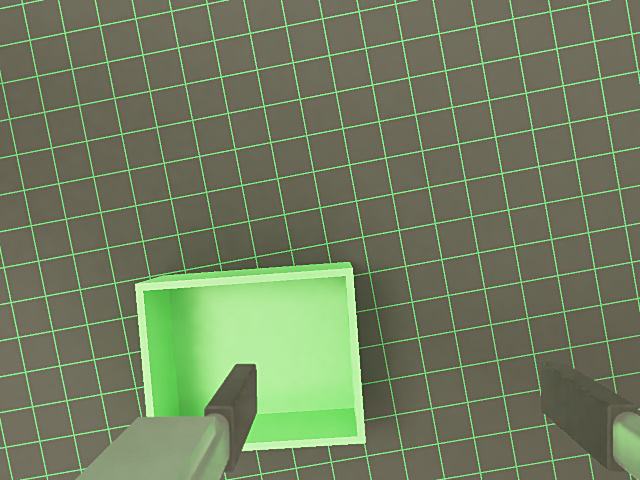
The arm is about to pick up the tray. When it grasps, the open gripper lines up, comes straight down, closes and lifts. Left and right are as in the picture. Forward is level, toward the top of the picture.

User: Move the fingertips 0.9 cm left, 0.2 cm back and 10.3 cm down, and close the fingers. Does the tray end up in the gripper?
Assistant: No

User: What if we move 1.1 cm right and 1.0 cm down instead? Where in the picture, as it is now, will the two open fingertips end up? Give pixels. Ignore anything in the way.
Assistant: [296, 378] and [562, 377]

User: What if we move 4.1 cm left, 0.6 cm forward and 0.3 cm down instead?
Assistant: [129, 366] and [404, 365]

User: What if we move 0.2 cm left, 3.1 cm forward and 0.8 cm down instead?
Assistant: [254, 286] and [523, 283]

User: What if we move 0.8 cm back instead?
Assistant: [257, 415] and [540, 414]

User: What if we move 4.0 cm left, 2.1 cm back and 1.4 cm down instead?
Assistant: [149, 434] and [403, 433]

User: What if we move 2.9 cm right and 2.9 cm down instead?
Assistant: [347, 361] and [585, 360]

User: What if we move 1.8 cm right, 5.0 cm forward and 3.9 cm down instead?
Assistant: [317, 227] and [543, 224]
